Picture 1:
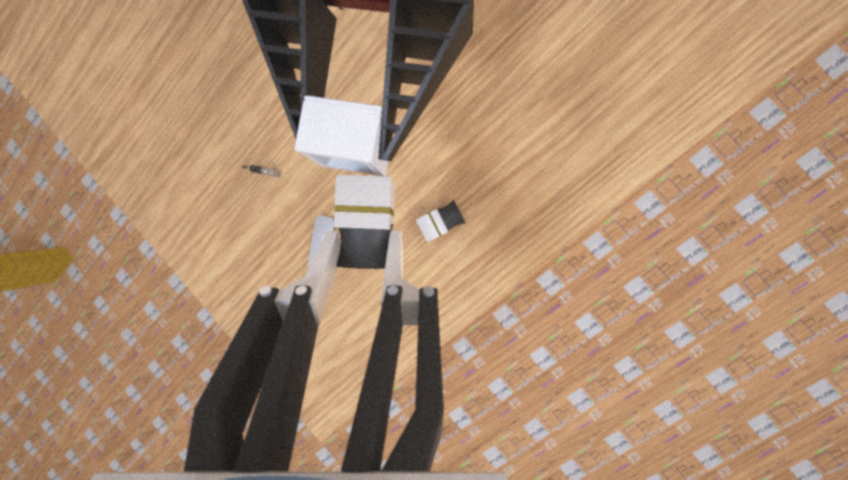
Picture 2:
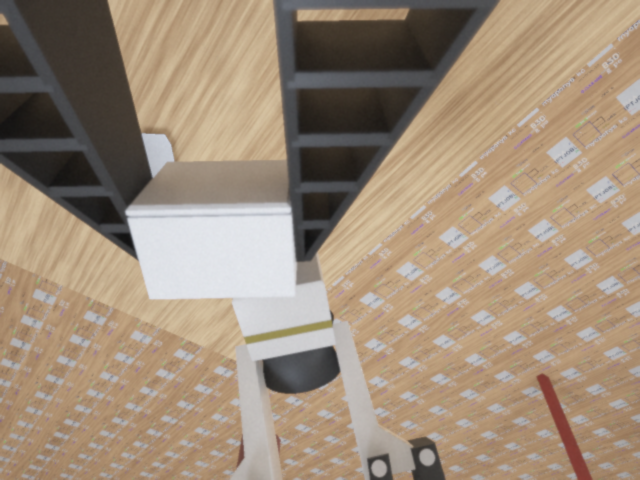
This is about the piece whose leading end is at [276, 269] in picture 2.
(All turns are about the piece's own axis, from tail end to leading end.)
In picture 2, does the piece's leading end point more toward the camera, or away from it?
Toward
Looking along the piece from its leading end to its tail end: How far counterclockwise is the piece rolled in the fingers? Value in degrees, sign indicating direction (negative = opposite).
0
